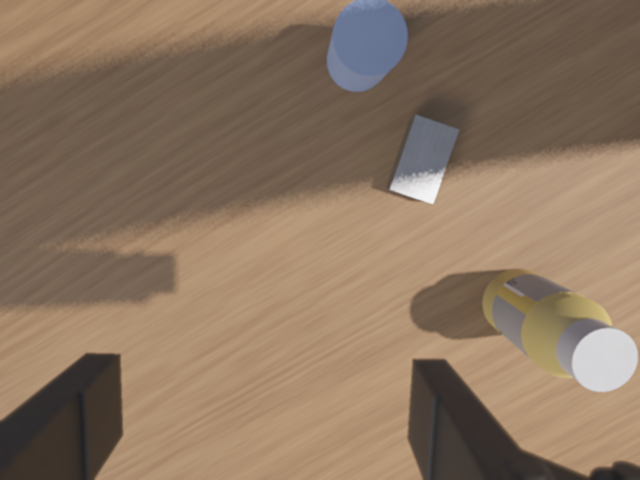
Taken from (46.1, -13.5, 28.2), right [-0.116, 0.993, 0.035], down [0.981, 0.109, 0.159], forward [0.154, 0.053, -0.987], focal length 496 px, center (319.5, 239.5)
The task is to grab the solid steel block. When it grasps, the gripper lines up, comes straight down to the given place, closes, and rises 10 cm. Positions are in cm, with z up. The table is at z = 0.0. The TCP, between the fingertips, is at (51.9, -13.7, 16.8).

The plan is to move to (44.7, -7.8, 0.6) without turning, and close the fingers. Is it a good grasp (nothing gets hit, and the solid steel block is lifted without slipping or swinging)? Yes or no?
Yes
